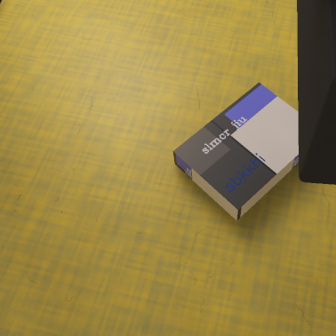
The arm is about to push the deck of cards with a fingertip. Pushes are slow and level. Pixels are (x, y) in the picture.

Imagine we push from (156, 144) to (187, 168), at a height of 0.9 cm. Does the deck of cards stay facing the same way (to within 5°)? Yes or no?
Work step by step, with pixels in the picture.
In the picture, it goes mostly right.
The center of mass is at (248, 147).
The push's line passes below the center of mass.
Pushing right, below the center of mass, turns it counterclockwise.
Answer: No
